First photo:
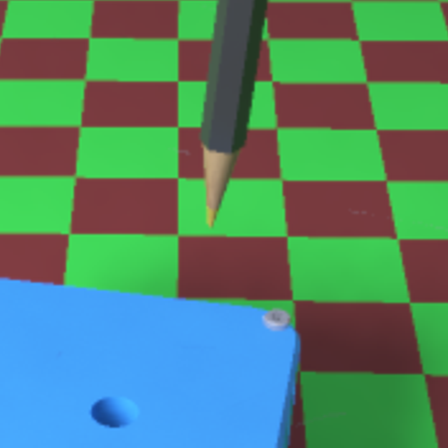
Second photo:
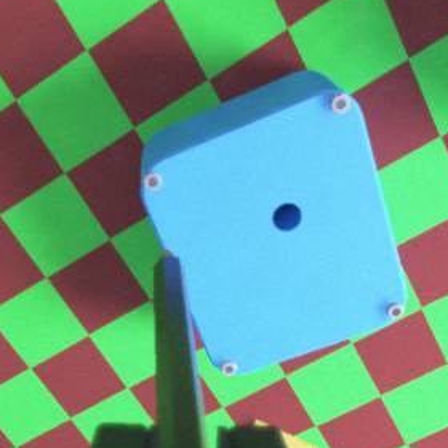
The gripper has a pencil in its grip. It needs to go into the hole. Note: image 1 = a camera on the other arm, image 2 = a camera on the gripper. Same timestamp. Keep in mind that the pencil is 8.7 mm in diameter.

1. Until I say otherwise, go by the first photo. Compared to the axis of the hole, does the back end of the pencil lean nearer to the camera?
yes

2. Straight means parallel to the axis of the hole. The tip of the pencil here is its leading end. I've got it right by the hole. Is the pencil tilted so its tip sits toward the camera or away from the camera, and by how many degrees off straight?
Tip away from the camera, 2°
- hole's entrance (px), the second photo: (287, 217)

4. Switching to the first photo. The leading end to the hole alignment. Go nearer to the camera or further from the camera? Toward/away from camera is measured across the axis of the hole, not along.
nearer

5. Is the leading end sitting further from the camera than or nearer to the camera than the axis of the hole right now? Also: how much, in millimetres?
further, 34 mm
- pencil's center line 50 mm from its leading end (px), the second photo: (172, 311)
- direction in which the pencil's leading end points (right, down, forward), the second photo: [0.02, -0.45, 0.89]
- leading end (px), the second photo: (167, 249)
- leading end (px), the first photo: (210, 226)
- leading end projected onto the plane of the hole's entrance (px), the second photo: (166, 225)
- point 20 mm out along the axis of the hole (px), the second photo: (297, 239)
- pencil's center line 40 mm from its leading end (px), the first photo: (237, 37)
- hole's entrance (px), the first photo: (114, 411)

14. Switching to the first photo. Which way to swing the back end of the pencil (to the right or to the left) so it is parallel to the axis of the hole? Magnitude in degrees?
left, 4°
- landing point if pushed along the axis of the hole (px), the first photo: (205, 310)
